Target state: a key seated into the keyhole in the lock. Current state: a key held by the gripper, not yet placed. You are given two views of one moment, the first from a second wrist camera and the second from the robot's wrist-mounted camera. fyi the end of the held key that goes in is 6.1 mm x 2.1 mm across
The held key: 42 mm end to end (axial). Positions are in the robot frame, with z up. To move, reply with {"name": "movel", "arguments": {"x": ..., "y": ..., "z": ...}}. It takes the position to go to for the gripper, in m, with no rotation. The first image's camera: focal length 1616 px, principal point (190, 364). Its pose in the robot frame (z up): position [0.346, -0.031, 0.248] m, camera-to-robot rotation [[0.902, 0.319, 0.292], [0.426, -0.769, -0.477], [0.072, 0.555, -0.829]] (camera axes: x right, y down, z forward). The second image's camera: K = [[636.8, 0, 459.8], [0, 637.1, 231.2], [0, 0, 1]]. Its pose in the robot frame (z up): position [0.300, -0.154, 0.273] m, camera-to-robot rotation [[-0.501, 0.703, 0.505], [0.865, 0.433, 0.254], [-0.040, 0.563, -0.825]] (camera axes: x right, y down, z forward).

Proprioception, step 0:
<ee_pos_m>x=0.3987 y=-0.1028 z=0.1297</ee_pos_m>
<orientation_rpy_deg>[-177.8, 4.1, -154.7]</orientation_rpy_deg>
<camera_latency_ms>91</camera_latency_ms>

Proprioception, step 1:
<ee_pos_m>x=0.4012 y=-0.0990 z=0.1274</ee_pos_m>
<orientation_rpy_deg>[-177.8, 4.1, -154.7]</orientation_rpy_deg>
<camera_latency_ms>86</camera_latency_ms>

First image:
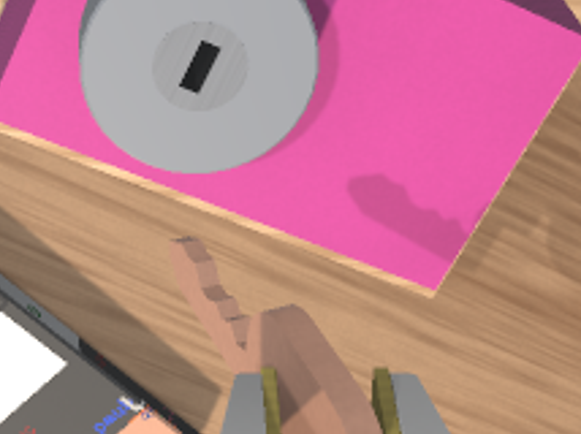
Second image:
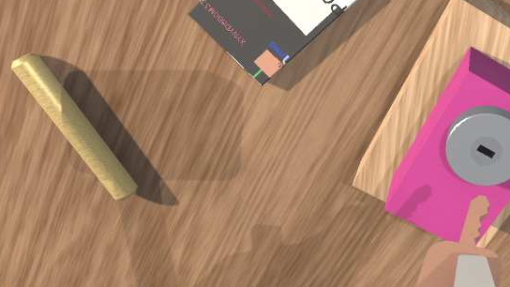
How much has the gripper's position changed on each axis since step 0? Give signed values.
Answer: x=0.0025 y=0.0038 z=-0.0023
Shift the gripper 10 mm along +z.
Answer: {"name": "movel", "arguments": {"x": 0.4012, "y": -0.0990, "z": 0.1374}}
